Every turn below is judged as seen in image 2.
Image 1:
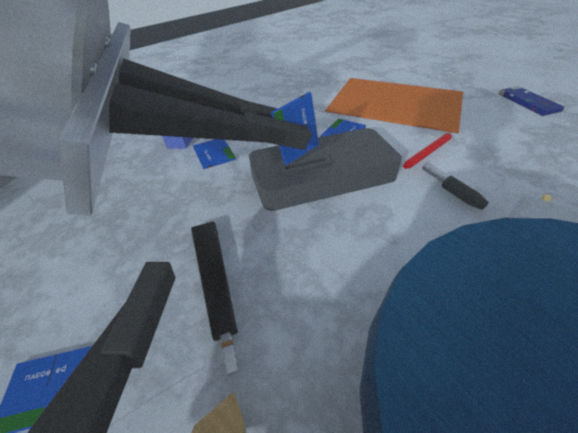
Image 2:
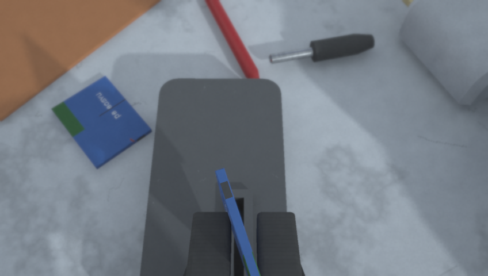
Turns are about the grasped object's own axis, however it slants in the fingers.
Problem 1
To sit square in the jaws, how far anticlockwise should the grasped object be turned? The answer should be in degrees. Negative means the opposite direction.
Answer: -19
